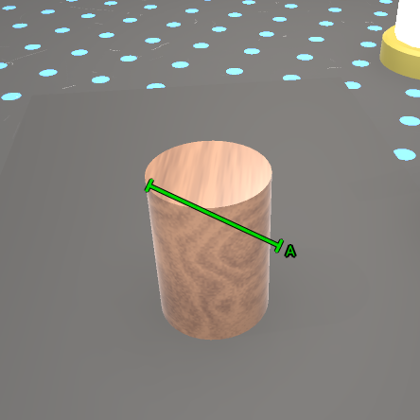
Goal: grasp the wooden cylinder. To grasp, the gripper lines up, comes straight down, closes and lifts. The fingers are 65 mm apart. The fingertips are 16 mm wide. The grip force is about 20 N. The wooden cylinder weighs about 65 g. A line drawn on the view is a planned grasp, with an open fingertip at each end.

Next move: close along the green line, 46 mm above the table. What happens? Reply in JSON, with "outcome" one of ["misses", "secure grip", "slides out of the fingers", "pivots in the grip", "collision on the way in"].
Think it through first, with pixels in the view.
Open fingertips: (149, 185) and (279, 245)
Way in: clear.
The fingers overlap it by 19 mm from their tips.
Width at the pads: 45 mm
Once gripped, the pads press on it head-on.
Weight: about 65 g
Center of mass: (212, 240), 0 mm horizontally from the middle of where it's gripped
The pads can hold that.
Answer: {"outcome": "secure grip"}
